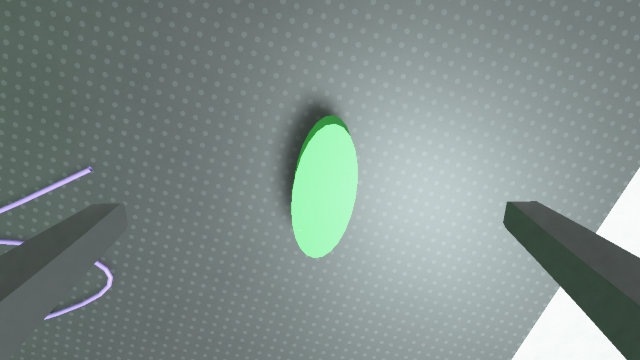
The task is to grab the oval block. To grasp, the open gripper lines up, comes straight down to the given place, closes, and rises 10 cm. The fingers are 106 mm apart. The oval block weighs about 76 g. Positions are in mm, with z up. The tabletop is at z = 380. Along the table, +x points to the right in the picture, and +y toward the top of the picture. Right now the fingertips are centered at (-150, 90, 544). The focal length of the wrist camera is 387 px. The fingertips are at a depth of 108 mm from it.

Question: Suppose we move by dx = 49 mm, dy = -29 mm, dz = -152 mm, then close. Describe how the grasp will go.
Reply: A finger hits the oval block on the way in.
